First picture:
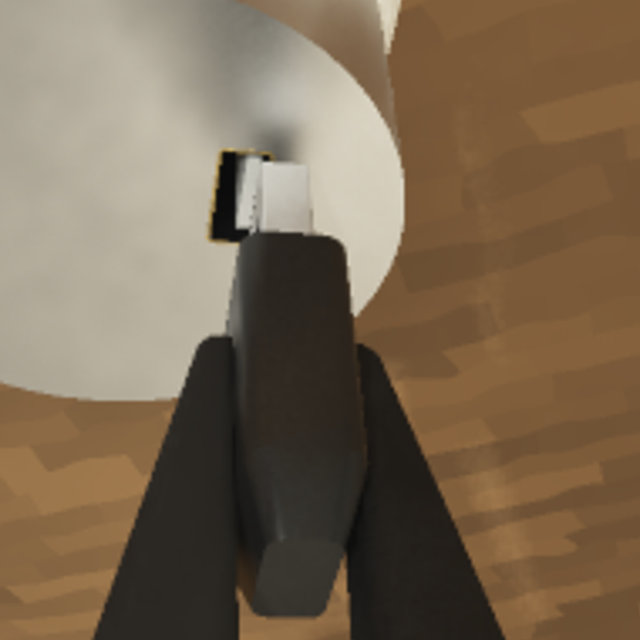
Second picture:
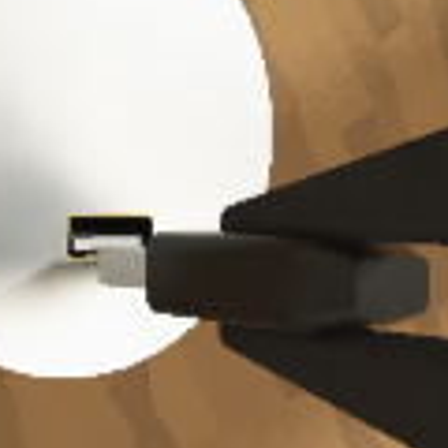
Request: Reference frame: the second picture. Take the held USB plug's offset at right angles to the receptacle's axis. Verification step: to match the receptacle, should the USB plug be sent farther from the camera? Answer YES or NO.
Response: NO
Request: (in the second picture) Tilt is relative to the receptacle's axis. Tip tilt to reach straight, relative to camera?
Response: 3° away from the camera.
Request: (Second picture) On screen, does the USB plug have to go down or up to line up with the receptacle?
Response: Up
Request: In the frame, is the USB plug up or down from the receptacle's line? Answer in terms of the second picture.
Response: It's down from the line in the frame.
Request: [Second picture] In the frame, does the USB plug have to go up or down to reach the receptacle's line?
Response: It has to go up in the frame.
